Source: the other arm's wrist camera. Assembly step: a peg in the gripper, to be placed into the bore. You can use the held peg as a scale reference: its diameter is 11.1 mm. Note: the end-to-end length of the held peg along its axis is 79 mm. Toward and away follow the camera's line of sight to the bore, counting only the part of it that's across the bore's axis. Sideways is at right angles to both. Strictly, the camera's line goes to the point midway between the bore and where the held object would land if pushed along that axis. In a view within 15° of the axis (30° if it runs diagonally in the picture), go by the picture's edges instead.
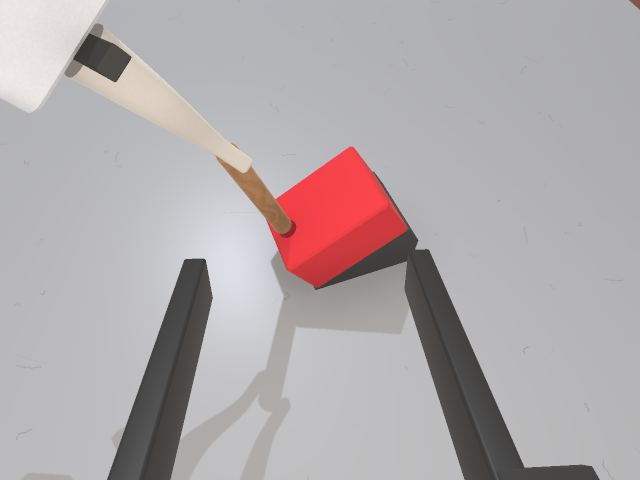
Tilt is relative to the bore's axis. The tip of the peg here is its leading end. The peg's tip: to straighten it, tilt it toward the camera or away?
Toward, by 9°.

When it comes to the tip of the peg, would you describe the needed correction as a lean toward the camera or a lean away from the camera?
Toward

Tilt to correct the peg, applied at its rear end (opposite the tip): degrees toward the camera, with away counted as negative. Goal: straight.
-9°

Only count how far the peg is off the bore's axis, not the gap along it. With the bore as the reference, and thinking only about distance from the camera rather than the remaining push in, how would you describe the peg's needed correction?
Closer to the camera

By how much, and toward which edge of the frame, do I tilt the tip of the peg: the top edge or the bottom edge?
9° toward the top edge

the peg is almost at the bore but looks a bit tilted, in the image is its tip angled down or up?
its tip is angled down.
